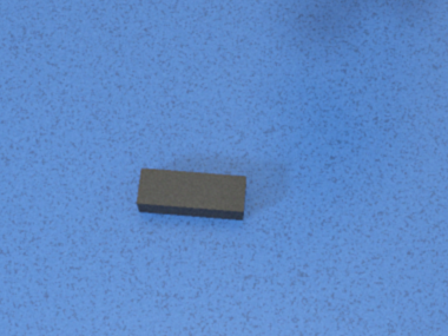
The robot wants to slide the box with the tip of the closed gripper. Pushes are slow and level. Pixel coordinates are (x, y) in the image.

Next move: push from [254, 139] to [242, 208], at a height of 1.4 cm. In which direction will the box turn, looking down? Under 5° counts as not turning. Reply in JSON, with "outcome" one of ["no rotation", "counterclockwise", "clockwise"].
{"outcome": "clockwise"}
